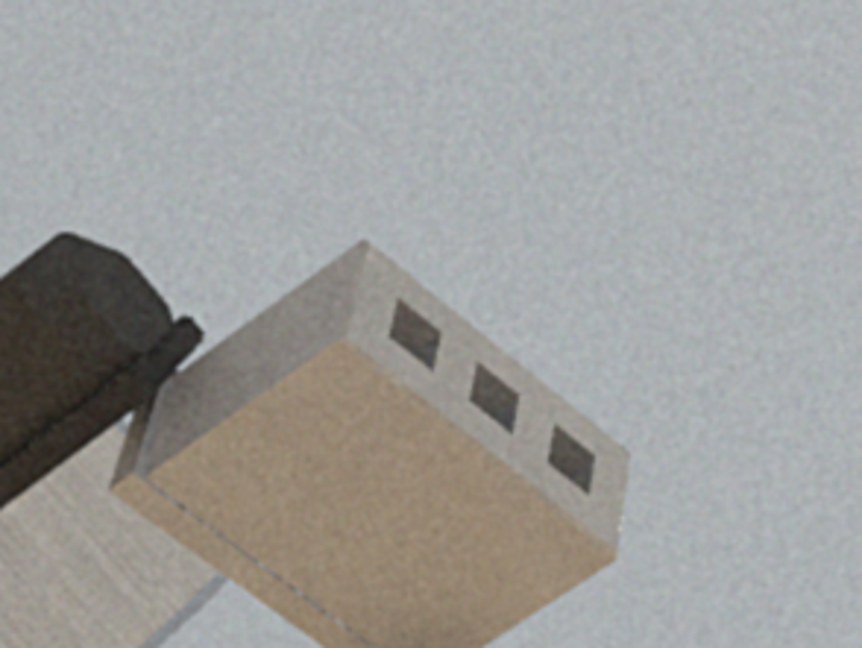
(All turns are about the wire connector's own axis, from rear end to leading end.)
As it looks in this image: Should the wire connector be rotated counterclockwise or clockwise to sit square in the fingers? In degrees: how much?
19 degrees clockwise
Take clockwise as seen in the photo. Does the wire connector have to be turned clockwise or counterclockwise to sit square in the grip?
Clockwise
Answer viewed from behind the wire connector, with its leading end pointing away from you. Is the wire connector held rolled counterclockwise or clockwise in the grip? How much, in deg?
19 degrees clockwise
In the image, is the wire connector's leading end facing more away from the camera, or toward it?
Toward
